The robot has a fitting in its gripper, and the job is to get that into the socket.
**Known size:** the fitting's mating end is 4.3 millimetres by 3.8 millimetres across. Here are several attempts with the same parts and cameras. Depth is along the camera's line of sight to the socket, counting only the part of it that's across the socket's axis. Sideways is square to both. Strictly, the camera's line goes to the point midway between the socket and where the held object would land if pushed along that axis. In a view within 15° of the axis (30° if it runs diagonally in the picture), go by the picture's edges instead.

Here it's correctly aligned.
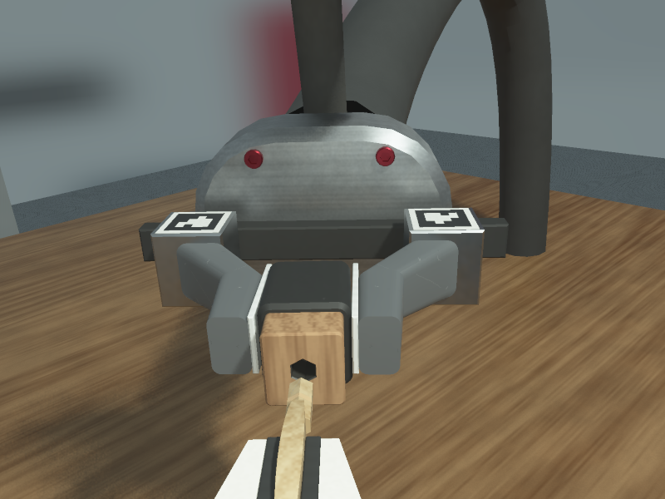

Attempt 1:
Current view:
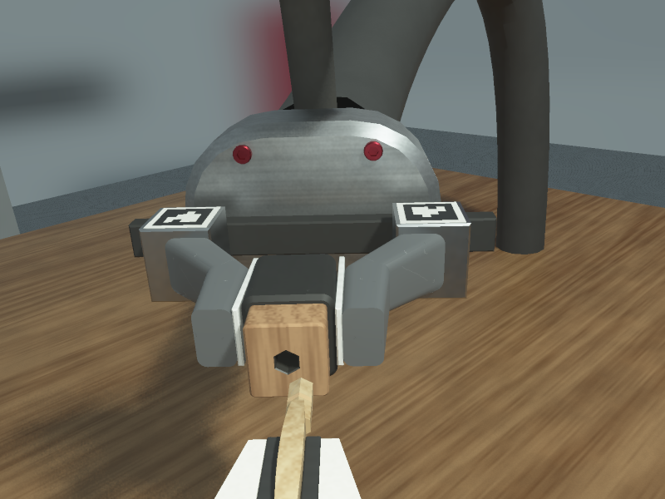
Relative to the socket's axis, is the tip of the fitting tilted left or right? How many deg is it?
0°
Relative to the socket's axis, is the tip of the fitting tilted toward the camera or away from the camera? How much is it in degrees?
0°
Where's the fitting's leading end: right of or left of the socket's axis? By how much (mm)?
3 mm right
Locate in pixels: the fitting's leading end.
[301, 388]

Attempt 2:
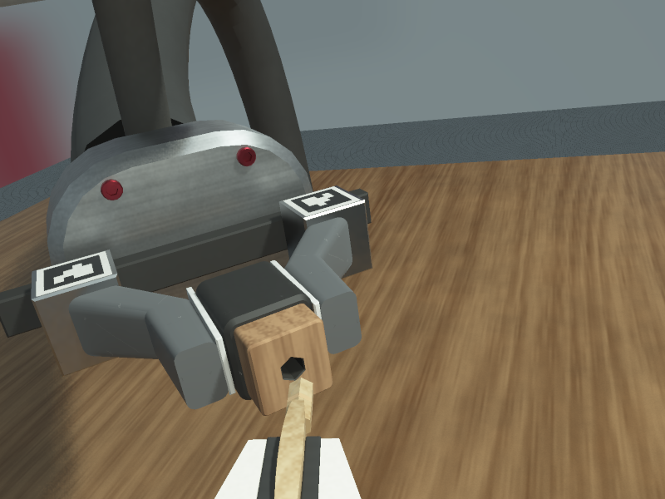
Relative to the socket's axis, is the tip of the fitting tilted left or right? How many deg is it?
25° right
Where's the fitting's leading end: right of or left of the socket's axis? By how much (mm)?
1 mm left
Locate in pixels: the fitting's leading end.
[301, 388]

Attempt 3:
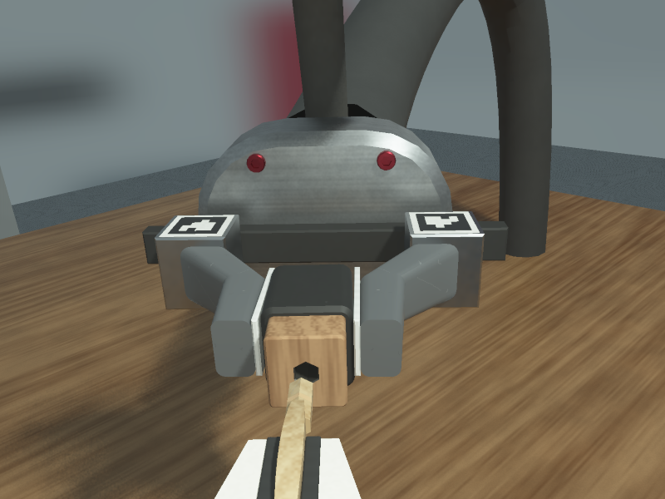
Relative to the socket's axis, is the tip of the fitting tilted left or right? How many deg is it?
0°
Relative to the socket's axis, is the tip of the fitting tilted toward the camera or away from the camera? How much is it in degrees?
0°
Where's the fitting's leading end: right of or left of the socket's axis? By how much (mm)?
1 mm left
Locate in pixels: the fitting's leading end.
[301, 388]

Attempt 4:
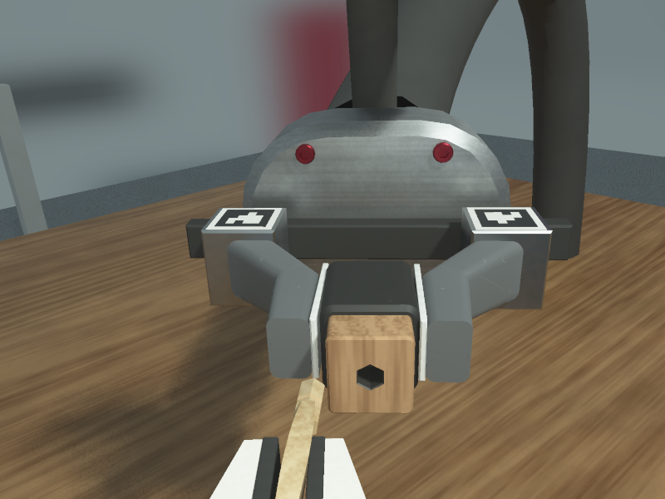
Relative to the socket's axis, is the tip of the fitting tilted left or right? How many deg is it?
3° right
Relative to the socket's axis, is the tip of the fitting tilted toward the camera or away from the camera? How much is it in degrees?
0°
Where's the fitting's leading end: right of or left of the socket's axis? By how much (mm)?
9 mm left
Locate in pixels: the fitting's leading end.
[312, 388]

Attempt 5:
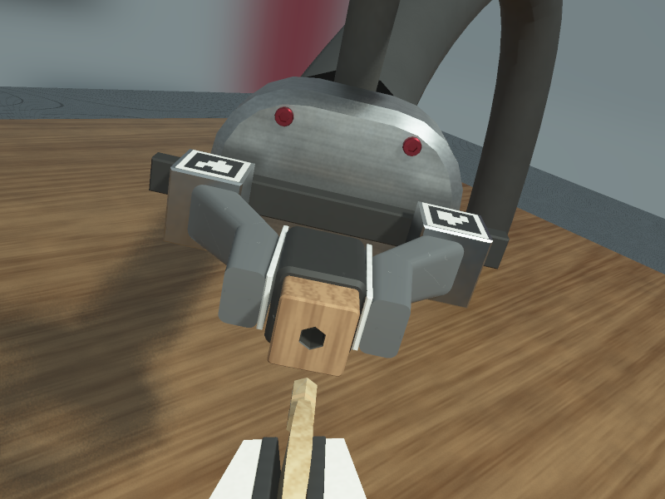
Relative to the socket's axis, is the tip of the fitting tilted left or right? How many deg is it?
1° right
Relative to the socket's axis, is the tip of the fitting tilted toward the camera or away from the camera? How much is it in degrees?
3° away
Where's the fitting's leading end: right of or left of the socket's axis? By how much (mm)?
0 mm
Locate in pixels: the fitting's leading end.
[304, 387]

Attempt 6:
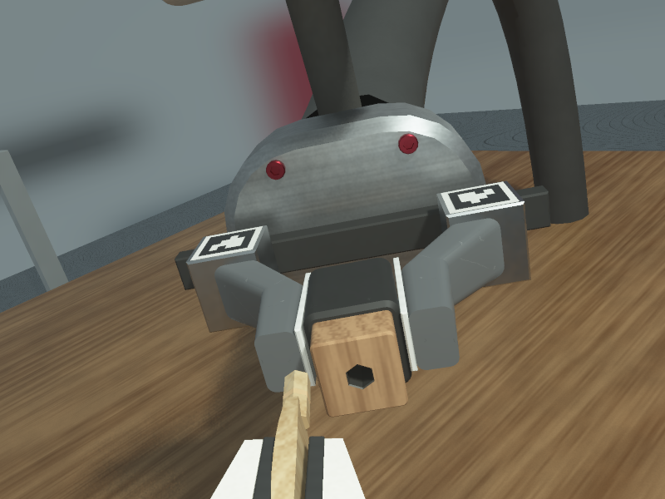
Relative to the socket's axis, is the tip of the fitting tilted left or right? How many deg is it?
2° left
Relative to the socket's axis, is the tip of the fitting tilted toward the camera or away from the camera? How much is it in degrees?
8° toward
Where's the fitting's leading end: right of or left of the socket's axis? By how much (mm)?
10 mm left
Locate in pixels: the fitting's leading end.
[297, 379]

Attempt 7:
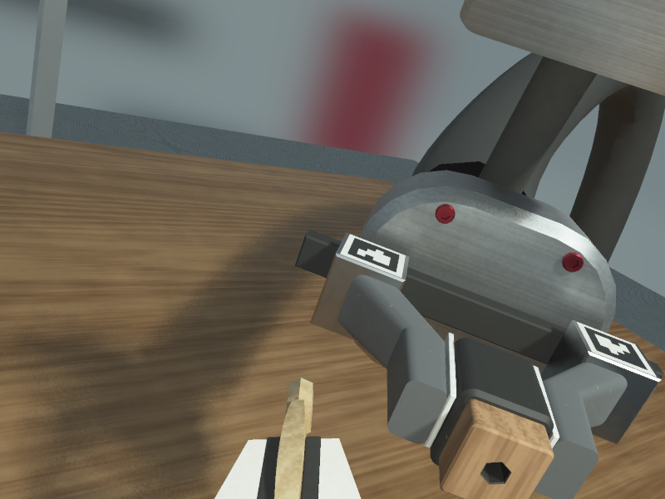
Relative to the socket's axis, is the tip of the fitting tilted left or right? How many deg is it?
8° left
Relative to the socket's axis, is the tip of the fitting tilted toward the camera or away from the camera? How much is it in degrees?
3° toward
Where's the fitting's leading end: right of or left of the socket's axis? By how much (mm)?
32 mm left
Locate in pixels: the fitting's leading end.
[301, 388]
